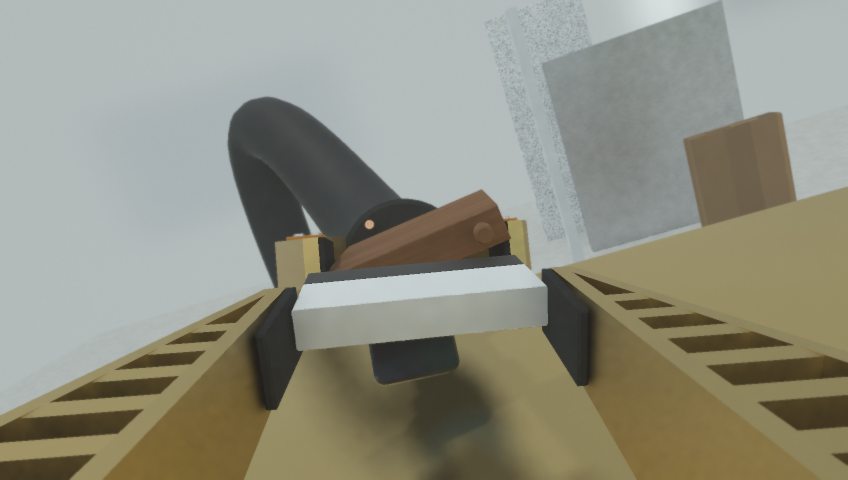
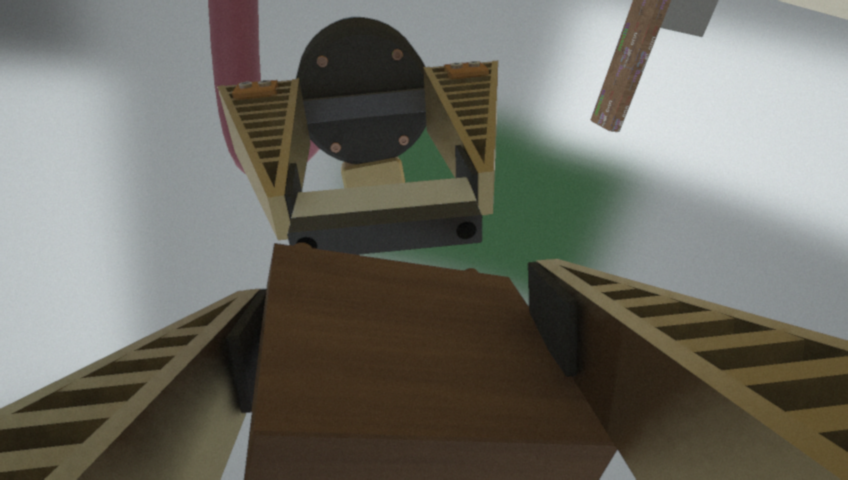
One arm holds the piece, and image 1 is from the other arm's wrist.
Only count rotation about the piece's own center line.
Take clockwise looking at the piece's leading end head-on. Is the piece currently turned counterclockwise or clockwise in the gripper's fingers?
counterclockwise
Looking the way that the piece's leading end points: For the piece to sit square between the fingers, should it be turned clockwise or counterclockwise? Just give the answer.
counterclockwise
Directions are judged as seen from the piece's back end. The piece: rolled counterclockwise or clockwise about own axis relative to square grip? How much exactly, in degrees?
clockwise, 20 deg
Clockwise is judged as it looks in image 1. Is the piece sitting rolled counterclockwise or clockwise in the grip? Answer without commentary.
counterclockwise
